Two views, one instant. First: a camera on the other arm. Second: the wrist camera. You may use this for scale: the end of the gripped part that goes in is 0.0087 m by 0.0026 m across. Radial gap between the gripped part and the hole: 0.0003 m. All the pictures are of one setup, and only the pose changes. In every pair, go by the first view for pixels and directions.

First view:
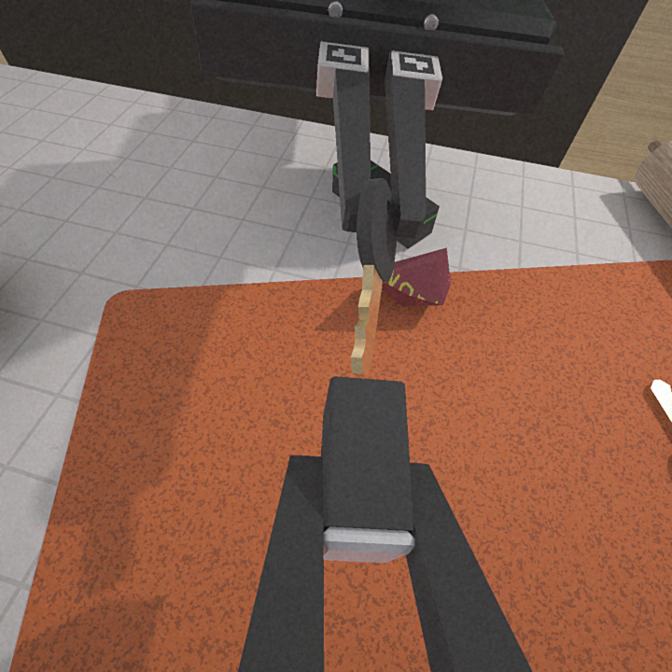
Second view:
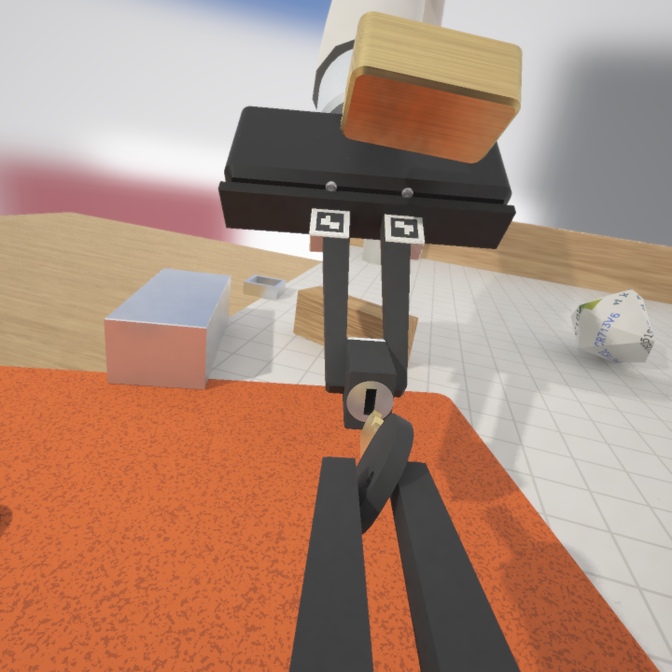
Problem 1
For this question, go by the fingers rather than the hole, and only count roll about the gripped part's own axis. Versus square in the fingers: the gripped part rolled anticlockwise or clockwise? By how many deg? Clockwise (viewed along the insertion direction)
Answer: Clockwise, 25 deg
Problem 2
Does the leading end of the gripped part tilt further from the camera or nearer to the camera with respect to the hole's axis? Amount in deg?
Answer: Further, 15 deg
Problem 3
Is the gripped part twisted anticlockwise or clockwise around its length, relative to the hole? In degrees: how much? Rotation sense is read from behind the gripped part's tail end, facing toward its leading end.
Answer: Clockwise, 24 deg
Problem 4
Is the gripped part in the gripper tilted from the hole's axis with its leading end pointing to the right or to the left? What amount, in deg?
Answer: Left, 7 deg
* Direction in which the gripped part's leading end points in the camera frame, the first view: [-0.15, 0.94, -0.29]

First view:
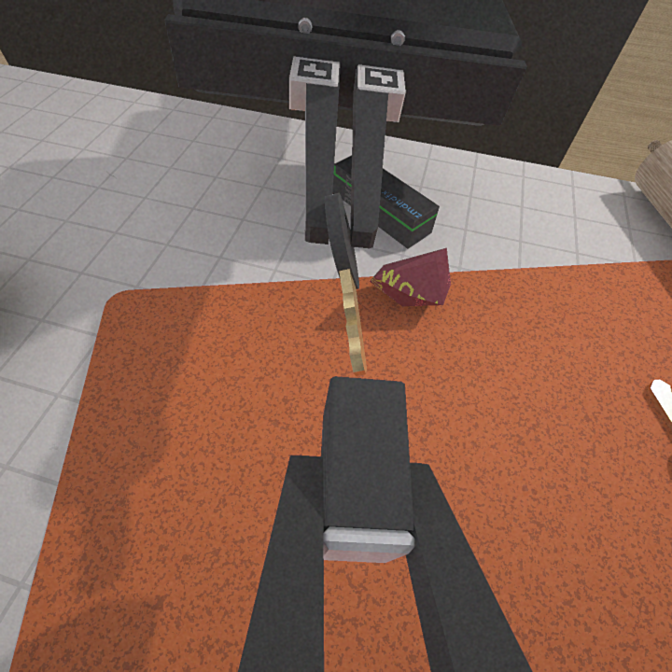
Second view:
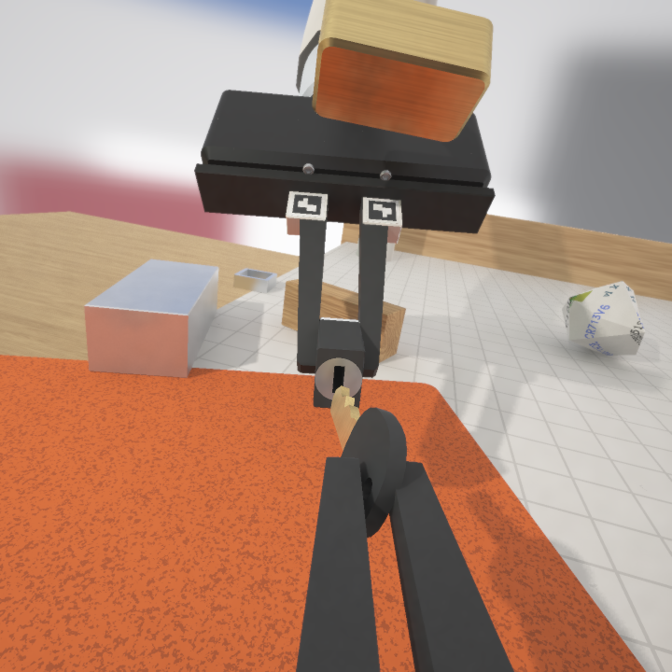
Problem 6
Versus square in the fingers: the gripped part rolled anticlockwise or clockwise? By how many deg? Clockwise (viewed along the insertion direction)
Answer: Clockwise, 18 deg
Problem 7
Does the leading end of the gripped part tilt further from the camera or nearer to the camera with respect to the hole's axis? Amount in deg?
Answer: Further, 6 deg
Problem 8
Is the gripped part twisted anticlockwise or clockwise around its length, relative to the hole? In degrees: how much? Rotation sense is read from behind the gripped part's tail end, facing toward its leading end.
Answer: Clockwise, 19 deg
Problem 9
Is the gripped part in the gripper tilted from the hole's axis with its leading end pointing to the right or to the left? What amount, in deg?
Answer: Right, 7 deg
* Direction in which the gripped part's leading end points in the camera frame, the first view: [0.09, 0.89, -0.45]

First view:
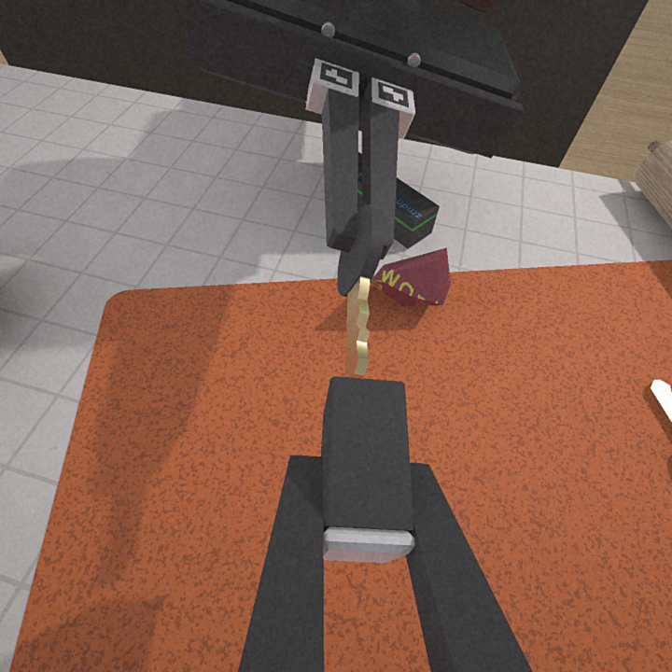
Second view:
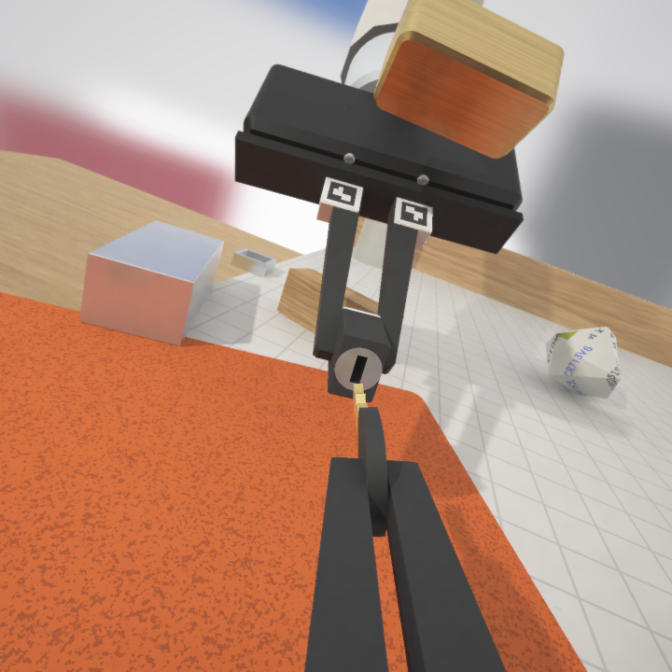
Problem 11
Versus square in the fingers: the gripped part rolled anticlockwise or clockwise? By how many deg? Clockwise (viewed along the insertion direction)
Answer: Anticlockwise, 5 deg
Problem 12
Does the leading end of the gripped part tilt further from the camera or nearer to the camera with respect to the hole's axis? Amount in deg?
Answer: Further, 3 deg
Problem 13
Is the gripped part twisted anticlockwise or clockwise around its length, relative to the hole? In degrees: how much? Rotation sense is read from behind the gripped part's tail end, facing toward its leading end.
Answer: Anticlockwise, 16 deg
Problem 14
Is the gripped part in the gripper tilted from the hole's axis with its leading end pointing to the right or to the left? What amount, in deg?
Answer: 0 deg
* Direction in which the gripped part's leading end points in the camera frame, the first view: [-0.04, 0.87, -0.49]

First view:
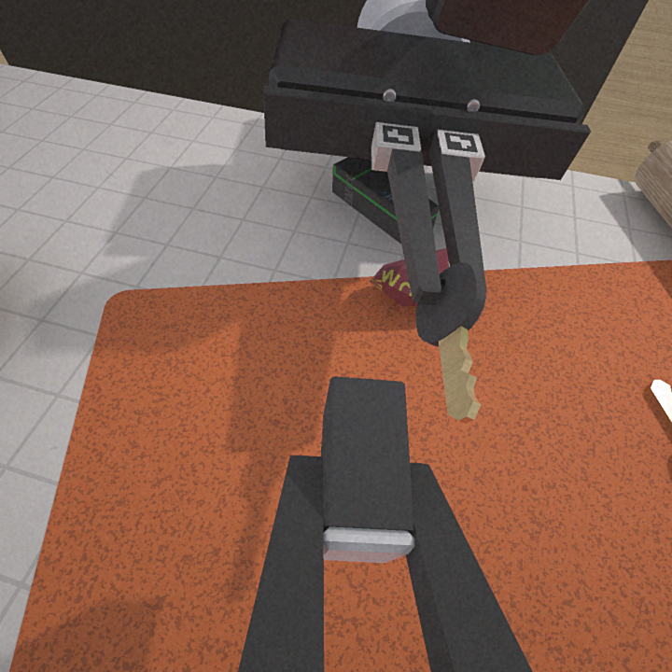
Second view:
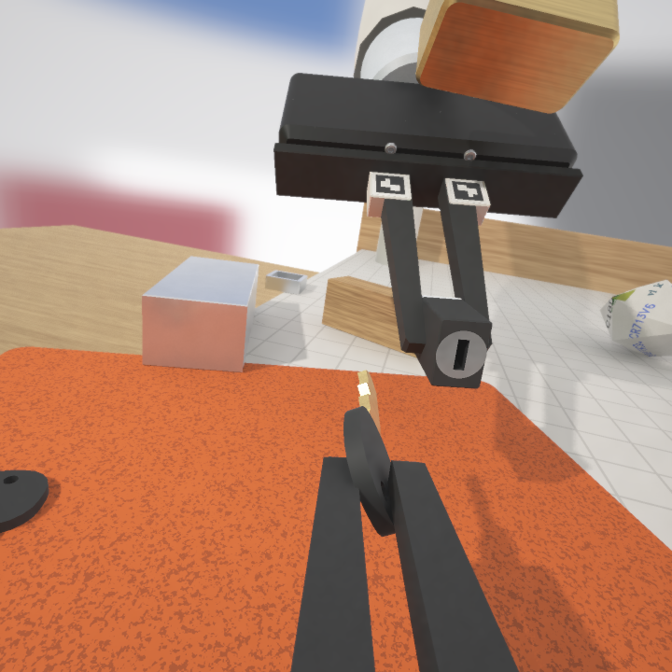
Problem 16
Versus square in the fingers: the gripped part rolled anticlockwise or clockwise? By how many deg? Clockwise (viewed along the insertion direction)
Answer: Anticlockwise, 27 deg
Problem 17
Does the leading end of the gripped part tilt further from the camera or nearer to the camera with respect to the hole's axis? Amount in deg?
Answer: Nearer, 6 deg
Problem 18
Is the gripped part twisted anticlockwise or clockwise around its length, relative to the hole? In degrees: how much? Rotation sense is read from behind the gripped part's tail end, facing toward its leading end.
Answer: Anticlockwise, 27 deg
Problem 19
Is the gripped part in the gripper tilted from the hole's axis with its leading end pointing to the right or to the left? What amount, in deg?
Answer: 0 deg
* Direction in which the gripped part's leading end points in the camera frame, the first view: [-0.05, 0.78, -0.63]

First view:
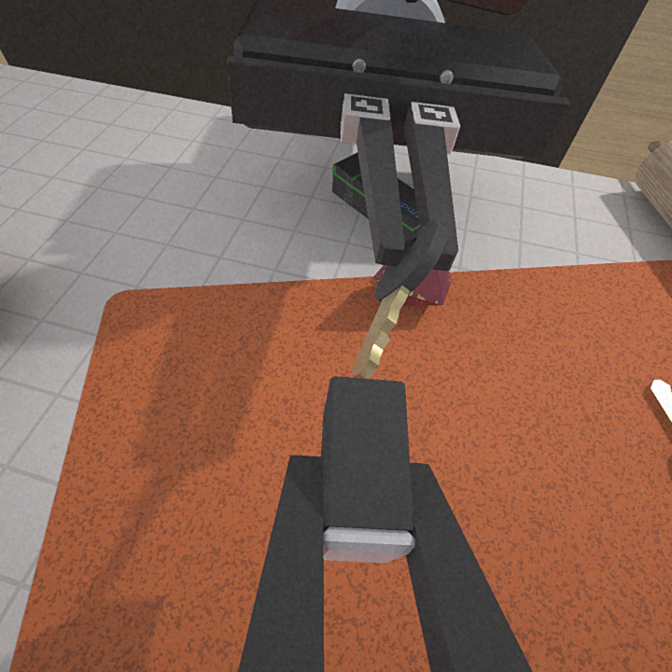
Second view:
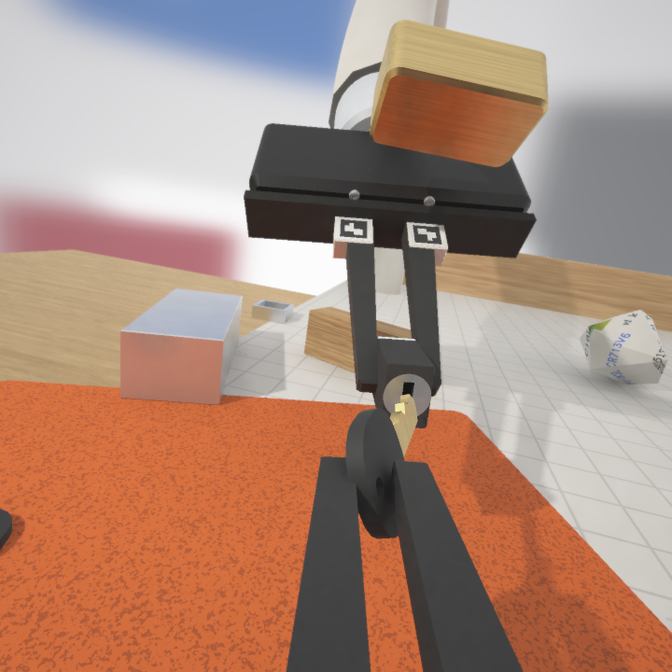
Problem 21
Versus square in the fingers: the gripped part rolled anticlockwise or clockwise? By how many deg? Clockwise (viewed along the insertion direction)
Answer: Anticlockwise, 24 deg
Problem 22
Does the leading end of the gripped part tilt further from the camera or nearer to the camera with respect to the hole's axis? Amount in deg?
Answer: Nearer, 2 deg
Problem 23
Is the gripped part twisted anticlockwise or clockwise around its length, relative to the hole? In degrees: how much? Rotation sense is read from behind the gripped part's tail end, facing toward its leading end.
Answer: Anticlockwise, 24 deg
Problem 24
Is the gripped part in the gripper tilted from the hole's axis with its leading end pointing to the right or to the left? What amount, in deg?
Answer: Left, 20 deg
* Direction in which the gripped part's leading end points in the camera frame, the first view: [-0.38, 0.76, -0.52]

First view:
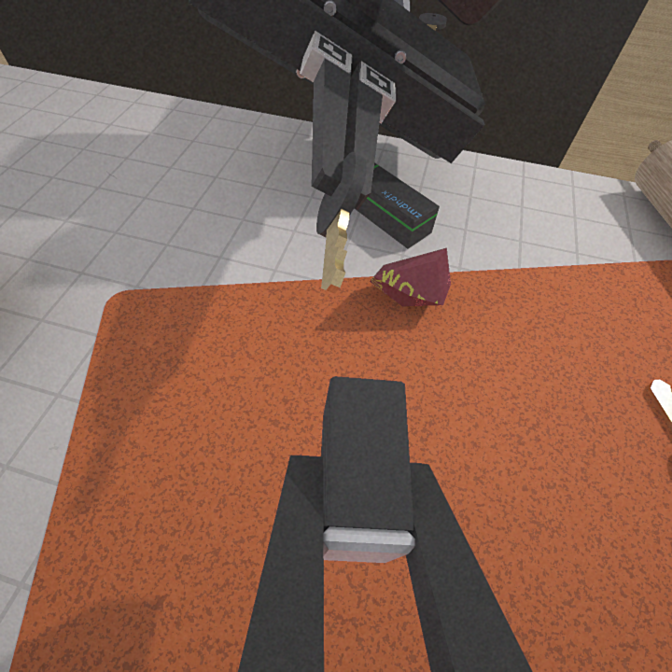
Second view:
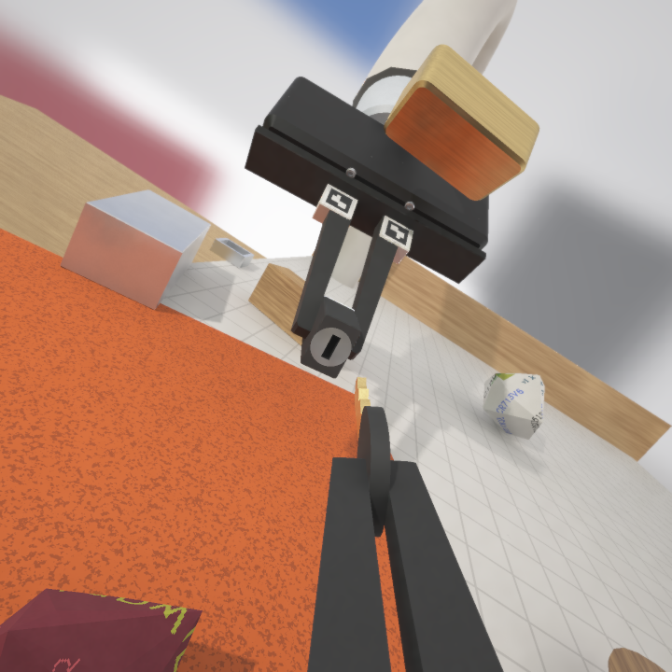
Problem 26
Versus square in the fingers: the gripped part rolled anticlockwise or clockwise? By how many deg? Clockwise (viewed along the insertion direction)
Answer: 0 deg
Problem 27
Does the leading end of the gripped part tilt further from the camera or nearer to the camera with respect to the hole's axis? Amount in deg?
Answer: Nearer, 3 deg
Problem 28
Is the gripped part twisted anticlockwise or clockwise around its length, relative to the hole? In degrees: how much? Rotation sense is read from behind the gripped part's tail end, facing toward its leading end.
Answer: Anticlockwise, 23 deg
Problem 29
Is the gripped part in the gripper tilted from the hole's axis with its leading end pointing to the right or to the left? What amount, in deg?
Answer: Left, 1 deg
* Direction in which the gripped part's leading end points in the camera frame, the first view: [-0.05, 0.81, -0.59]
